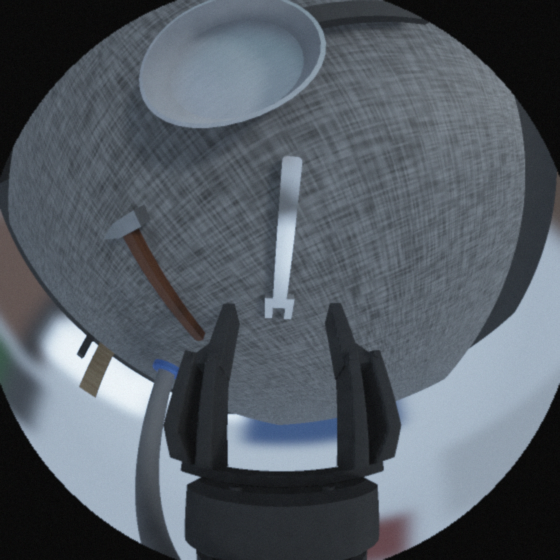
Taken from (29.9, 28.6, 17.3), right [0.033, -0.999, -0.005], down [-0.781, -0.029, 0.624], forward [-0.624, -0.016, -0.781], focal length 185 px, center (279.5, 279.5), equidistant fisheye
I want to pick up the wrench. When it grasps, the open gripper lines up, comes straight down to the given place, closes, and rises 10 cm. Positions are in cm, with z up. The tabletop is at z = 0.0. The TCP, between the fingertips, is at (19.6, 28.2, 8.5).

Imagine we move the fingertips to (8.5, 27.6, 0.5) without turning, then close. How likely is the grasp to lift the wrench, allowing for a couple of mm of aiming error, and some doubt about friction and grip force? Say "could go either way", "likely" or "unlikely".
unlikely
